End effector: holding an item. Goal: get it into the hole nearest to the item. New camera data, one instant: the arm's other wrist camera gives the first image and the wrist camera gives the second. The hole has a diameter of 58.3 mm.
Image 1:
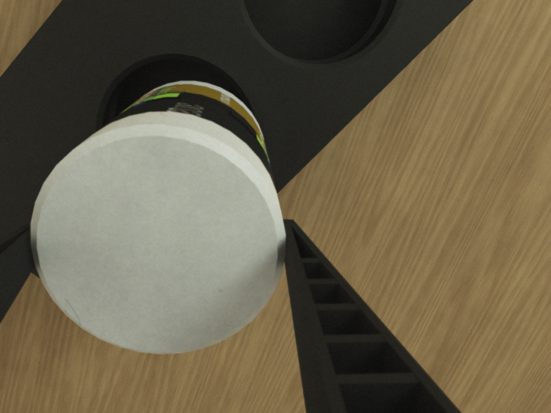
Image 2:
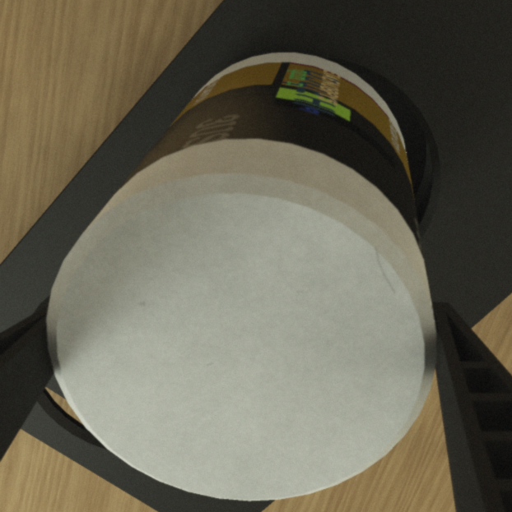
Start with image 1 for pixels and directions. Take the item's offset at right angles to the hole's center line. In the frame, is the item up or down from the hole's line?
It's down from the line in the frame.
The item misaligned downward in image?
Yes
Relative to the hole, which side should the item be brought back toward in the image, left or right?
Left
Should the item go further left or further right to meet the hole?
left
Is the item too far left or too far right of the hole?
right
